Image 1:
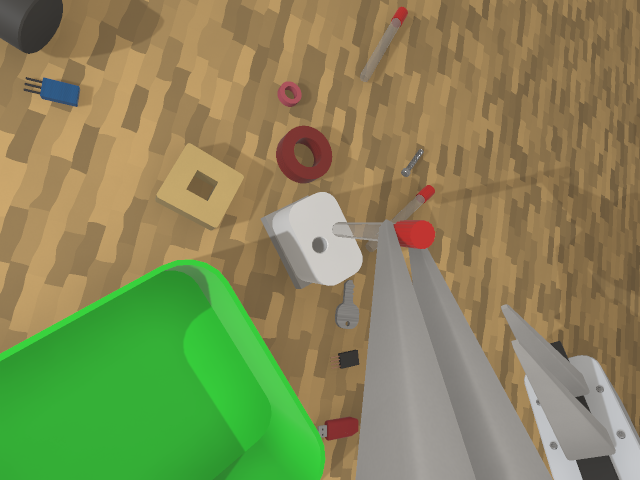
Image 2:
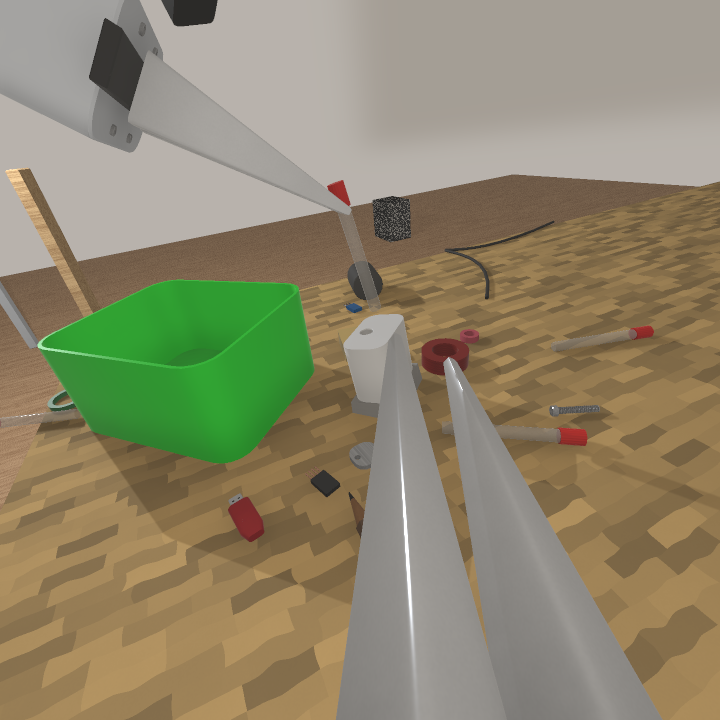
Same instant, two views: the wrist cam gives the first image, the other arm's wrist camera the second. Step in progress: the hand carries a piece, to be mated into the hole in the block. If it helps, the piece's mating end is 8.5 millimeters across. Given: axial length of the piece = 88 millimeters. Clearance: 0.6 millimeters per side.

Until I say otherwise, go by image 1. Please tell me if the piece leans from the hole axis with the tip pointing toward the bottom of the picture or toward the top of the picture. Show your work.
Tip at (338,229)
50 mm back along its center line: (376,231)
If it were straight, that would be at (379,221)
The difference has a component of 9.6 px toward the bottom of the picture
At about 2.19 px/mm, that's 9.6 / 2.19 = 4.4 mm
Its tail end leans asin(4.4 / 50) = 5° that way, so its tip points toward the top of the picture
=> Up
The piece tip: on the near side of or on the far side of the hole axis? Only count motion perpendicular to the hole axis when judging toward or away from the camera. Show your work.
Image 1: tip at (338,229), hole at (320,244)
Image 2: tip at (375,309), hole at (366,331)
Let g be the gap along the axis, d the offset away from image 1's camera, and s the offset downward in image 1
s ≈ -7.5 mm
In image 1 it looks 11.4 mm out along the axis: 0.34 g + 0.94 d + 0.05 s = 11.4
In image 2 it looks 14.2 mm out along the axis: 0.91 g - 0.3 d - 0.28 s = 14.2
Solving: g = 15.6 mm, d = 6.9 mm
=> Far side
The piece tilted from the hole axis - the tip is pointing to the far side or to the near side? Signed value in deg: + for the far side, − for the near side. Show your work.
Tip at (338,229)
50 mm back along its center line: (376,231)
If it were straight, that would be at (379,221)
The difference has a component of 4.2 px to the near side
At about 1.94 px/mm, that's 4.2 / 1.94 = 2.2 mm
Its tail end leans asin(2.2 / 50) = 3° that way, so its tip points to the far side
=> +3
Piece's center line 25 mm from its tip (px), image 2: (365,277)
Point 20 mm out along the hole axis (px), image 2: (360,306)
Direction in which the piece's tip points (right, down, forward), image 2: [0.32, 0.81, 0.49]
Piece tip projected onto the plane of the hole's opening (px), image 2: (380,328)
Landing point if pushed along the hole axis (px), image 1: (328,231)
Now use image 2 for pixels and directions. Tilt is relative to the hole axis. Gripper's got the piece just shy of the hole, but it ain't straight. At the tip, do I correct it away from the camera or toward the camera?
Toward
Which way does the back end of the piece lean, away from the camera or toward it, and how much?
Toward the camera, 2 degrees.
